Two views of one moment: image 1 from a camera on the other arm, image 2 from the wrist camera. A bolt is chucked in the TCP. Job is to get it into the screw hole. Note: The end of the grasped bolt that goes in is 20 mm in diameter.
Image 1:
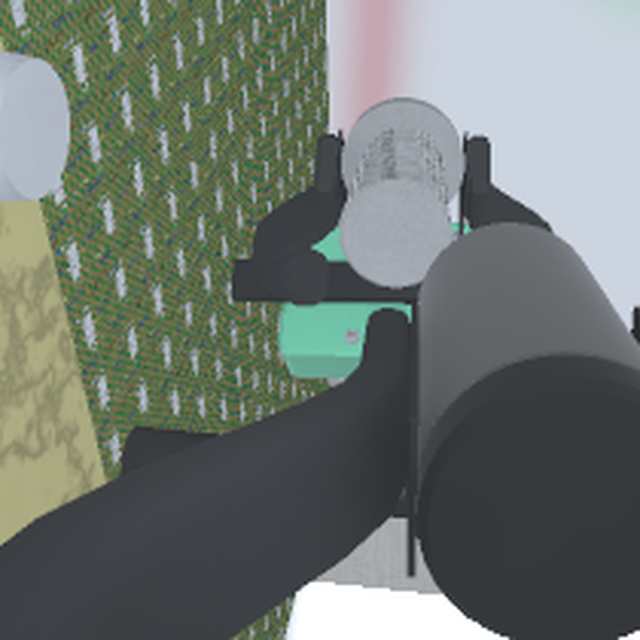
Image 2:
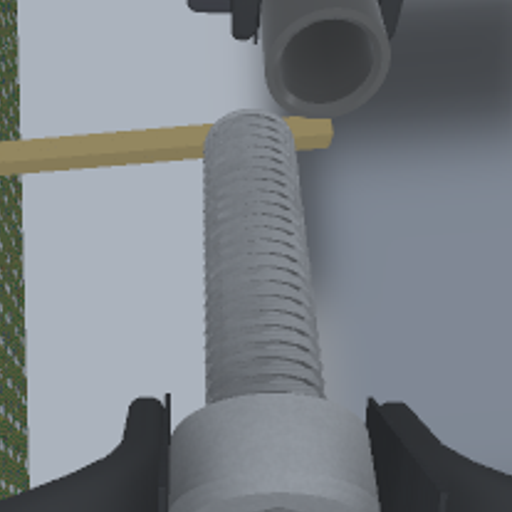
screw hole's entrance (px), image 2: (326, 67)

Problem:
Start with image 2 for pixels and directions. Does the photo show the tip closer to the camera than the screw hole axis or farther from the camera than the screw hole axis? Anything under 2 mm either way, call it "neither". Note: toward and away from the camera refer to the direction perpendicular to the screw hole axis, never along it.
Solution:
farther
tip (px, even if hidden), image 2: (248, 144)
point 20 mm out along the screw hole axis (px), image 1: (496, 273)
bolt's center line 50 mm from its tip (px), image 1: (401, 181)
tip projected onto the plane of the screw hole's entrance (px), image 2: (245, 94)
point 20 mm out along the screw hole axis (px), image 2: (337, 123)
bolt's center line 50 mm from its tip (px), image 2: (260, 325)
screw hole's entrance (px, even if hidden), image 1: (507, 310)
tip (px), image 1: (395, 235)
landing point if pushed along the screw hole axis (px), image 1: (392, 263)
